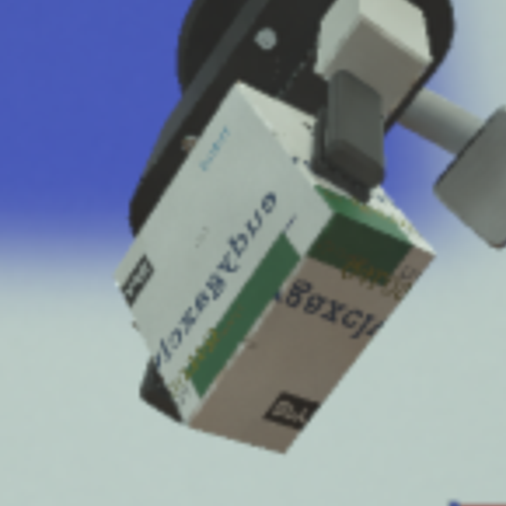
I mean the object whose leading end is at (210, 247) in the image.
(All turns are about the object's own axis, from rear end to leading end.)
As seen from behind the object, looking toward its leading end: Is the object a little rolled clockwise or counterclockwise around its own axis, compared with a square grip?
Clockwise
